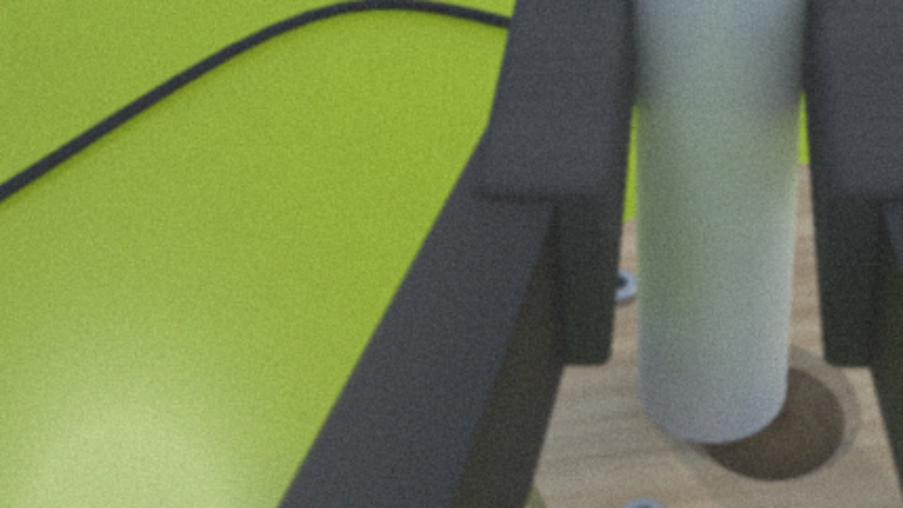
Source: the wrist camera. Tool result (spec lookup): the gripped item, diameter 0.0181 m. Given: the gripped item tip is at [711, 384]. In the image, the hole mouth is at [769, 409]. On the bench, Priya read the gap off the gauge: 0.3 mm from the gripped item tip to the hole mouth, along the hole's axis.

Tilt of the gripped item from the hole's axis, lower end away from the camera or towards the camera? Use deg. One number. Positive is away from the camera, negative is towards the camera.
-1
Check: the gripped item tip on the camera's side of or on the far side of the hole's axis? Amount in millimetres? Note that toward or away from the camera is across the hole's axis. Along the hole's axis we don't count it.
far side, 3.4 mm
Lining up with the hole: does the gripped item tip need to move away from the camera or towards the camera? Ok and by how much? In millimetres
towards, 3.4 mm
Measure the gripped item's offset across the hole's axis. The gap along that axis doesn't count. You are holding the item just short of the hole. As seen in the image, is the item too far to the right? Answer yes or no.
No
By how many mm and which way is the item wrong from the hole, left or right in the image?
7.1 mm left
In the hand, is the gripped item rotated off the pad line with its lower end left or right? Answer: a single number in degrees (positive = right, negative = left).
-1
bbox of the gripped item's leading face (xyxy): [637, 332, 785, 442]
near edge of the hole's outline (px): [770, 470]
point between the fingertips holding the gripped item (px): [719, 14]
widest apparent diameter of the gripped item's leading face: 148 px
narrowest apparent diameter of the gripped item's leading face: 110 px
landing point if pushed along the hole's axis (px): [711, 386]
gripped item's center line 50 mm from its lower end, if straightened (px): [713, 43]
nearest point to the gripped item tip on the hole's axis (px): [769, 407]
